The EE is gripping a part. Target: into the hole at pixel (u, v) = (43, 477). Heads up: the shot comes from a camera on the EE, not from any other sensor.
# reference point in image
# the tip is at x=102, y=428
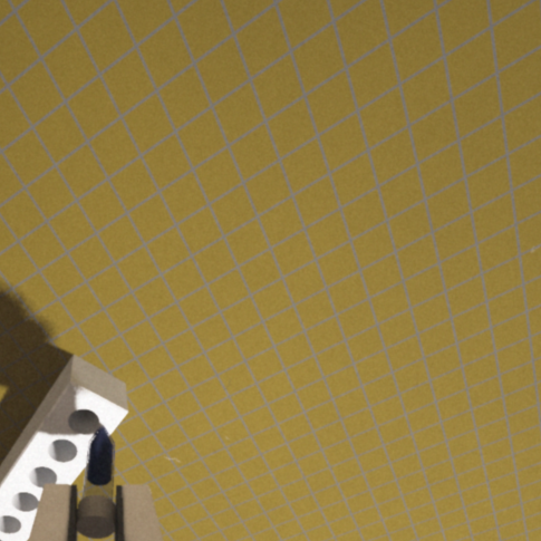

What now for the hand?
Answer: Tilt the part's rear end 2° right and 8° closer to the camera, pivoting on its tip. Move the part 20.4 mm left and 26.0 mm farther from the camera. Then push it straight in.
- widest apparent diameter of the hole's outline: 29 px
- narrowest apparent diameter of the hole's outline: 22 px

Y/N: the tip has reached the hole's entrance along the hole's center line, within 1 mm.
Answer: yes
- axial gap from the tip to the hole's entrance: 0.3 mm
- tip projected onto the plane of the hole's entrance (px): x=102, y=427
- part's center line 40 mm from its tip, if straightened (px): x=103, y=511
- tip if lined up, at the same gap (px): x=42, y=478
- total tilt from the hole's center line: 8°
